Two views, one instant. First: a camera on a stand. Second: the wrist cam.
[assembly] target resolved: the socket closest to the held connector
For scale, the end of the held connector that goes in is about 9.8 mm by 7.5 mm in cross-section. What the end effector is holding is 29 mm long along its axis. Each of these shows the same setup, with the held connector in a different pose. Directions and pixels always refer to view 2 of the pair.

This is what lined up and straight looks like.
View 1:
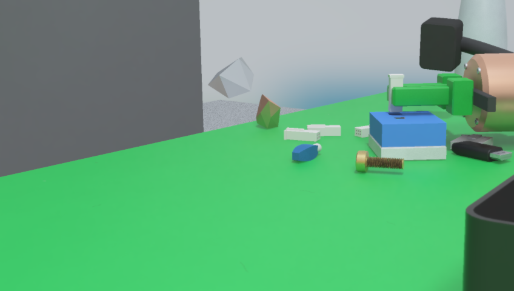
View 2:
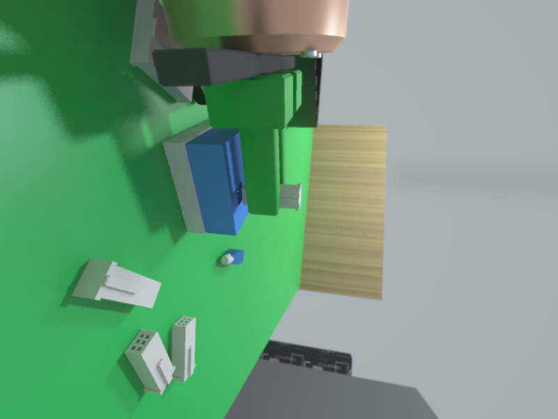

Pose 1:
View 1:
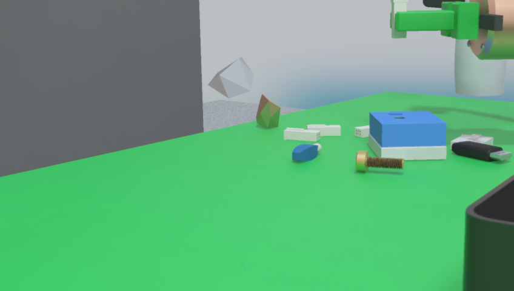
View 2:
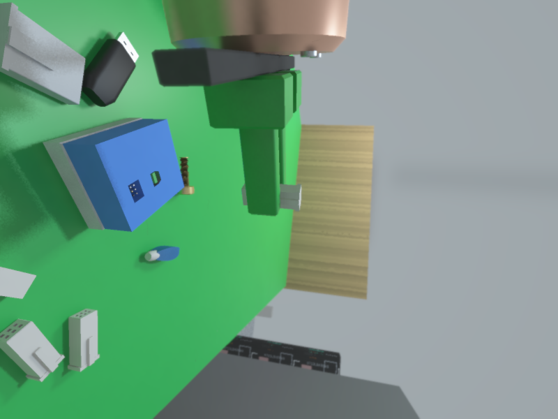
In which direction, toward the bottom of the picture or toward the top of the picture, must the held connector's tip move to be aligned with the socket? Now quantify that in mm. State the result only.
down, 2.9 mm

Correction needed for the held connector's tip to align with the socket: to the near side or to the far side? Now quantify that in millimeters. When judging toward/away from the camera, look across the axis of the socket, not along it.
near side, 3.6 mm

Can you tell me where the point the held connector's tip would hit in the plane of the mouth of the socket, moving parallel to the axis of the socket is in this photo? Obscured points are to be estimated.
(141, 186)
